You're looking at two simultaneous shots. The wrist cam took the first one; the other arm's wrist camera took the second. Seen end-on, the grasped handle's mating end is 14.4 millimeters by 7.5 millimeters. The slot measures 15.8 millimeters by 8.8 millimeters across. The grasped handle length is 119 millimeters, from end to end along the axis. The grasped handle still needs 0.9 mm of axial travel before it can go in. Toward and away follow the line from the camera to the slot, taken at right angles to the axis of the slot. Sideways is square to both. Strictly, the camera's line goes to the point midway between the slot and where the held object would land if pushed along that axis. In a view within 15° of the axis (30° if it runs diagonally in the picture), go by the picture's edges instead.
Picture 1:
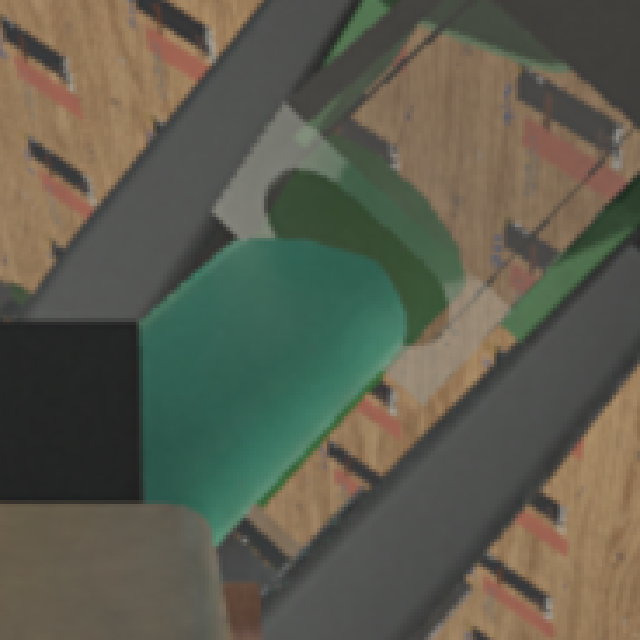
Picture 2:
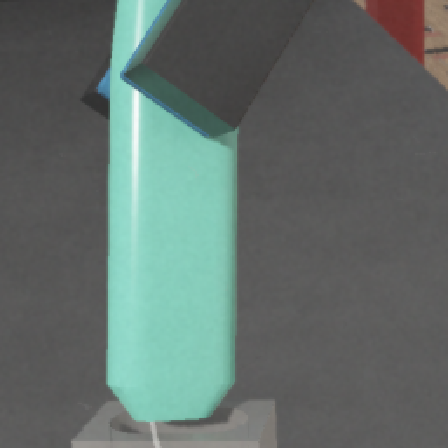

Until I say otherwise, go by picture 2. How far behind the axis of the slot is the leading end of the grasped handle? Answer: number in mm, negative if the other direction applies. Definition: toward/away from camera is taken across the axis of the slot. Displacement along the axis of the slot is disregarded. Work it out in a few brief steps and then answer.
Picture 2: leading end at (172, 417), slot at (179, 419)
Picture 1: leading end at (333, 276), slot at (355, 258)
Let g be the gap along the axis, d the offset away from picture 2's camera, and s the offset to the right in picture 2
s ≈ -0.7 mm
In picture 2 it looks 0.3 mm out along the axis: 0.94 g + 0.34 d = 0.3
In picture 1 it looks 1.9 mm out along the axis: 0.75 g - 0.63 d - 0.21 s = 1.9
Solving: g = 0.9 mm, d = -1.7 mm
Final answer: -1.7
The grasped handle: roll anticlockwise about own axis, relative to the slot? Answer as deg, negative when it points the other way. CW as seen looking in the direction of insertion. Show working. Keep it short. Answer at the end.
Across its leading end, its midline runs from (134, 420) to (208, 415)
Matched to the slot, that would run from (134, 417) to (210, 418)
So it's rolled about 31° anticlockwise
Final answer: +31
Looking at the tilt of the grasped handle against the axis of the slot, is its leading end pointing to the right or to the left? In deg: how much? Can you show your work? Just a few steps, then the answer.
Leading end at (172, 417)
20 mm back along its center line: (173, 242)
If it were straight, that would be at (162, 245)
The difference has a component of 11.6 px to the right
At about 9.2 px/mm, that's 11.6 / 9.2 = 1.3 mm
Its back end leans asin(1.3 / 20) = 4° that way, so its leading end points to the left
Final answer: Left, 4°
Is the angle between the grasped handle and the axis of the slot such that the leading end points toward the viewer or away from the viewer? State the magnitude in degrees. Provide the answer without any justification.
Toward, 12°
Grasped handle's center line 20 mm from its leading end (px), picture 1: (196, 408)
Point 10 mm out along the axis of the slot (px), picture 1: (274, 338)
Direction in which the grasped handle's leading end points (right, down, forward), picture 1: [0.50, -0.44, 0.75]
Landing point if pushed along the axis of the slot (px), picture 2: (172, 425)
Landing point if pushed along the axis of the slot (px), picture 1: (341, 269)
